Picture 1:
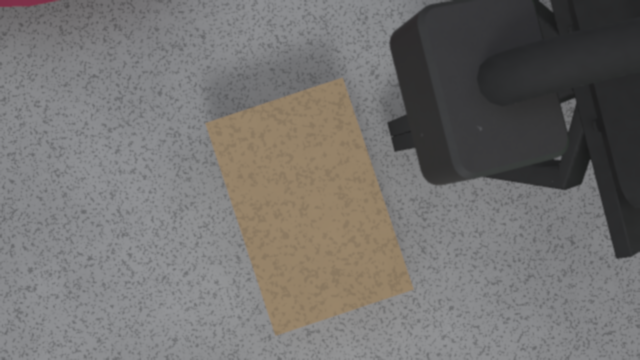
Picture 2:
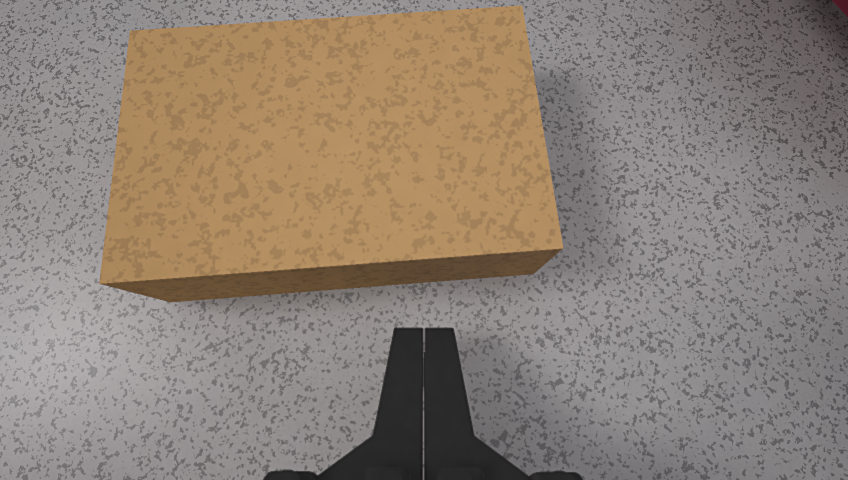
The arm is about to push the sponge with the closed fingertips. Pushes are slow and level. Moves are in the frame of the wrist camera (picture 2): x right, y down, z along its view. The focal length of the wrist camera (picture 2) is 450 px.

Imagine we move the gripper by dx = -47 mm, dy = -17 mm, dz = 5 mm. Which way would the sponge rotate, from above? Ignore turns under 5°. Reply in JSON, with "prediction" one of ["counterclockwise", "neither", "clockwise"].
{"prediction": "clockwise"}
